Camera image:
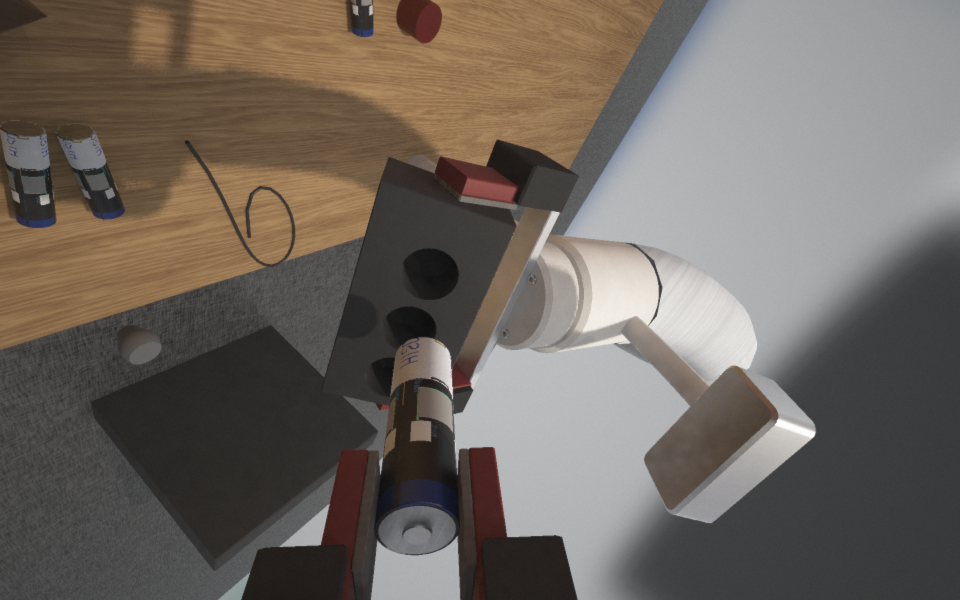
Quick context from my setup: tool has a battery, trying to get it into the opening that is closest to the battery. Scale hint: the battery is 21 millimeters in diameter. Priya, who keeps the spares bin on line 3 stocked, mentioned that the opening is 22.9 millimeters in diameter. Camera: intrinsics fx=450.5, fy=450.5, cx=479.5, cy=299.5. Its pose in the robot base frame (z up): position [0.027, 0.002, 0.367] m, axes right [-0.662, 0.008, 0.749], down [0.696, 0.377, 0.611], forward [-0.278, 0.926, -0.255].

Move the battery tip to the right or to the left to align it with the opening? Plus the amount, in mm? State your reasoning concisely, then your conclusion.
Leading end at (423, 359), opening at (409, 329)
Gap along the axis ≈ 20.5 mm
Pushed straight in, it lands at (424, 329)
Its miss has a component of 14.8 px to the right
Scale that way ≈ 2.41 px/mm
Offset = 14.8 / 2.41 = 6.1 mm
Final answer: Left, 6.1 mm
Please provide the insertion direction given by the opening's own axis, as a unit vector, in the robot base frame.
[-0.54, 0.60, -0.60]
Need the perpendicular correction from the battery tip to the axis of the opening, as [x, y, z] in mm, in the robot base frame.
[4.4, -0.4, -4.4]
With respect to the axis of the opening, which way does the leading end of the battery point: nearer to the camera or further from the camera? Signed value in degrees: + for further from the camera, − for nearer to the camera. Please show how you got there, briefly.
If it were straight, the battery would be seen about 38° from end-on
It's seen about 37° from end-on
Its rear end leans 38 - 37 = 1° nearer to the camera, so its leading end points further from the camera
Final answer: 1
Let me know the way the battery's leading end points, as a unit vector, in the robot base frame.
[-0.52, 0.62, -0.59]
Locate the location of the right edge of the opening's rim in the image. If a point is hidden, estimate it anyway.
(436, 331)
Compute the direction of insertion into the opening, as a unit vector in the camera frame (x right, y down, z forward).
[-0.09, -0.51, 0.85]
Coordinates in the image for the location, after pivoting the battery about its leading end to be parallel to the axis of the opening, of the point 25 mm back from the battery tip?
(421, 406)
